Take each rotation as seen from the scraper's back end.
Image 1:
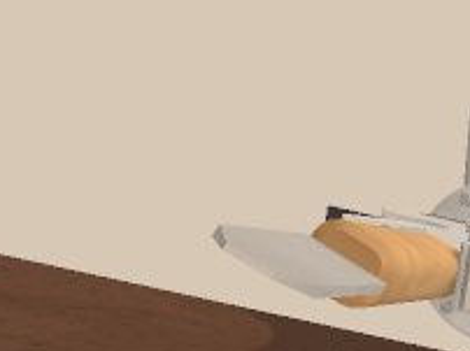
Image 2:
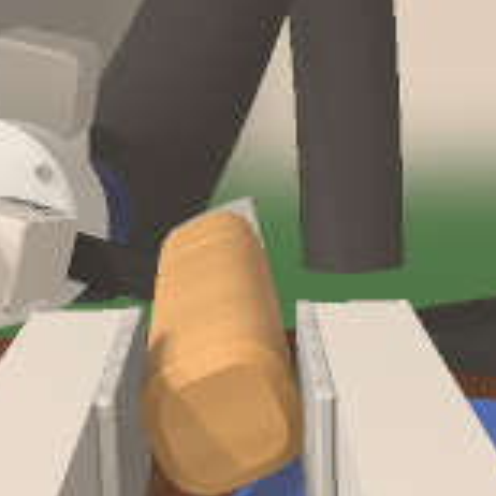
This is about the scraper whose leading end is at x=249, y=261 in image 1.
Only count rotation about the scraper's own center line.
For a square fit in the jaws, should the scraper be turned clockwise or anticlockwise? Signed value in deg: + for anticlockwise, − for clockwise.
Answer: -22

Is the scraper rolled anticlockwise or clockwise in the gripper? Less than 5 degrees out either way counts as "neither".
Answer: anticlockwise
